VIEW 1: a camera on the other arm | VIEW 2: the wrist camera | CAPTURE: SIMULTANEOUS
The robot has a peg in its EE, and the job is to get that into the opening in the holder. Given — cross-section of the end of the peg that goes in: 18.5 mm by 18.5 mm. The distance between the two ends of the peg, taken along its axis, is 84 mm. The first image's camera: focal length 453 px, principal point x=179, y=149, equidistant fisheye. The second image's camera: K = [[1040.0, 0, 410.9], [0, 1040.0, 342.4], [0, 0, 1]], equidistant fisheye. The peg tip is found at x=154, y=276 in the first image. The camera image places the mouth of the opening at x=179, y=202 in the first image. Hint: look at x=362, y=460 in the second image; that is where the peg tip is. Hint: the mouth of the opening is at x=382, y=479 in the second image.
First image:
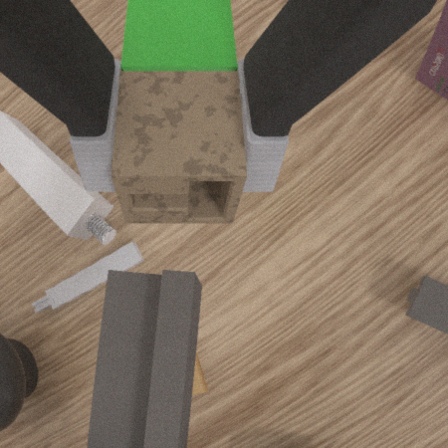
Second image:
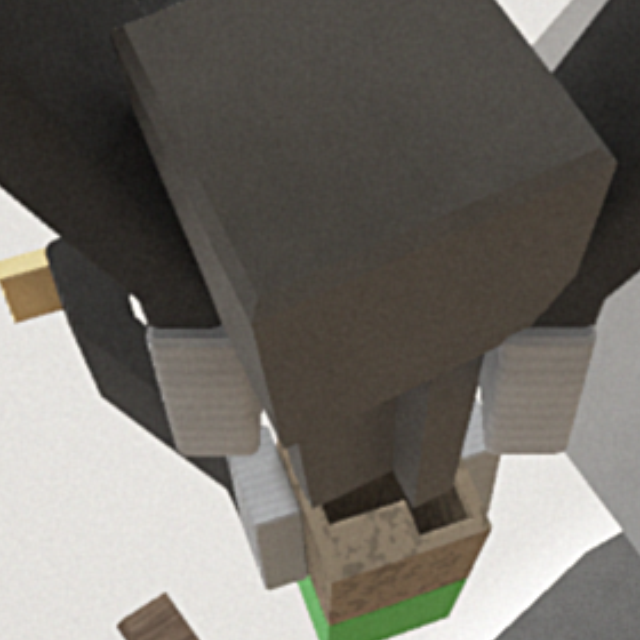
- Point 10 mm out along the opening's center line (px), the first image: x=179, y=246
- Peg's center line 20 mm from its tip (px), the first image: x=144, y=370
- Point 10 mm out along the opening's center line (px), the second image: x=387, y=453
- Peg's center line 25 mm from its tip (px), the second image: x=359, y=397
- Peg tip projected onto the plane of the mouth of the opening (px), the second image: x=357, y=502
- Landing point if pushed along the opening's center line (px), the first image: x=156, y=206
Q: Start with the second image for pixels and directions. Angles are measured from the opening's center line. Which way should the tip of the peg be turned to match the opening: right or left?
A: Left
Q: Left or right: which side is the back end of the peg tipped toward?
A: Left
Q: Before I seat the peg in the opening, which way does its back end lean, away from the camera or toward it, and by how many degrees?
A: Toward the camera, by 7 degrees.
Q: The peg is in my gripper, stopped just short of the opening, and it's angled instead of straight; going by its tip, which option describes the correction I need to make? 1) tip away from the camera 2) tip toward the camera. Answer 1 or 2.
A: 2
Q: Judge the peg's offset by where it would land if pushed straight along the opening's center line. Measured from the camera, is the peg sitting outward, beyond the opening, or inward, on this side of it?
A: Inward
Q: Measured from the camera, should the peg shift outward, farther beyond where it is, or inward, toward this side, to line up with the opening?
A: Outward
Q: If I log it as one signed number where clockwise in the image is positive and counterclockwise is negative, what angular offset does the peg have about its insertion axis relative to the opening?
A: -7°
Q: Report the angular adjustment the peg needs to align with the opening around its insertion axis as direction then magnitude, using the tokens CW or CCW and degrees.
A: CW 7
